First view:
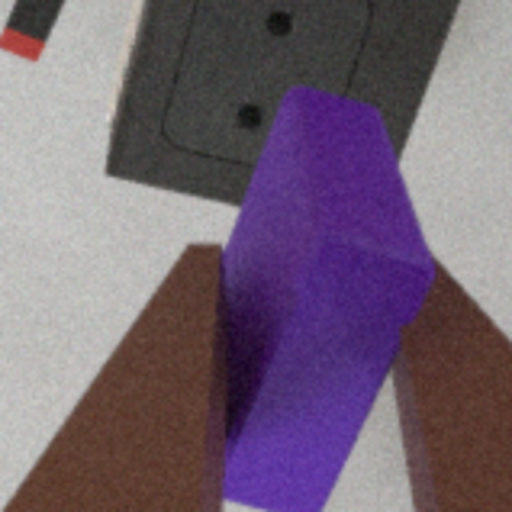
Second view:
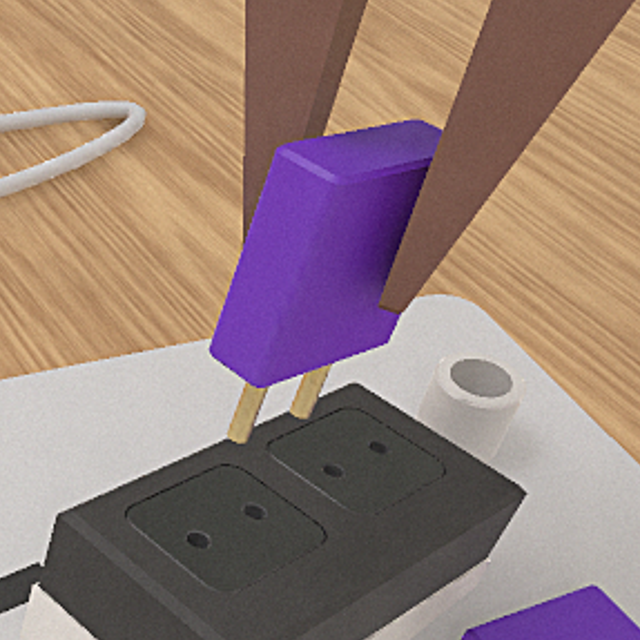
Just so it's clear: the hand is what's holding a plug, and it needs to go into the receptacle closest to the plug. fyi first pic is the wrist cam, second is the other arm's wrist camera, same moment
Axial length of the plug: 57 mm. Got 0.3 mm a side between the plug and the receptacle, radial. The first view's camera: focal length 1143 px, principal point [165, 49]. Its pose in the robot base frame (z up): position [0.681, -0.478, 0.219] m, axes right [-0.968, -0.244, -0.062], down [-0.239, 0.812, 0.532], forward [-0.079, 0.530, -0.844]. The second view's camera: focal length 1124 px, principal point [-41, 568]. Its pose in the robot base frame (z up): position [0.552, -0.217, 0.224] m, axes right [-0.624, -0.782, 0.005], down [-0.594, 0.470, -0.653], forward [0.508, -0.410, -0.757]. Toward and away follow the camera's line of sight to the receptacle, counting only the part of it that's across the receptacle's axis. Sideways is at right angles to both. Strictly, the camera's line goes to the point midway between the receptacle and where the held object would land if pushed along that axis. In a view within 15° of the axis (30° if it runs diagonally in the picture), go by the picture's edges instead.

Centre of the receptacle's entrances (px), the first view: [265, 71]
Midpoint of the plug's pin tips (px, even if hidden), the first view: [280, 153]
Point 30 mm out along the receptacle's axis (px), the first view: [276, 147]
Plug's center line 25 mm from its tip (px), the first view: [294, 236]
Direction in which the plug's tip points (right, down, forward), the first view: [0.02, -0.38, 0.92]
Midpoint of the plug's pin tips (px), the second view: [268, 425]
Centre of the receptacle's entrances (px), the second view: [227, 524]
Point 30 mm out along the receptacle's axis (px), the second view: [272, 412]
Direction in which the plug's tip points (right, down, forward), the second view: [-0.14, 0.73, 0.67]
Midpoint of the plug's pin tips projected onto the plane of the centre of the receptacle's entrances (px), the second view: [226, 530]
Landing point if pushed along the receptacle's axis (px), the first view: [269, 81]
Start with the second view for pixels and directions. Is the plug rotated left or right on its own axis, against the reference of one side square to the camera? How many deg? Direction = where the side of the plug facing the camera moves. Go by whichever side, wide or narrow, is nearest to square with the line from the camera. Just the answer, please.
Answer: 30.3° left
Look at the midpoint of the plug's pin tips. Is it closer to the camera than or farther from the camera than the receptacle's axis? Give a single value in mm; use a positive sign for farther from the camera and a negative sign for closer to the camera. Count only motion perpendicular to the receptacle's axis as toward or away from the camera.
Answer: -2
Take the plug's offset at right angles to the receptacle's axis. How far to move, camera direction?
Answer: 2 mm away from the camera.
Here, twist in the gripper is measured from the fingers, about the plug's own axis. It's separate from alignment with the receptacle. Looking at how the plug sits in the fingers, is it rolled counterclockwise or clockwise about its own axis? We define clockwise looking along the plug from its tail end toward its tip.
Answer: Clockwise
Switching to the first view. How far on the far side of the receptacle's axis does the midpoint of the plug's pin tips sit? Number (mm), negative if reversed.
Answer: 2
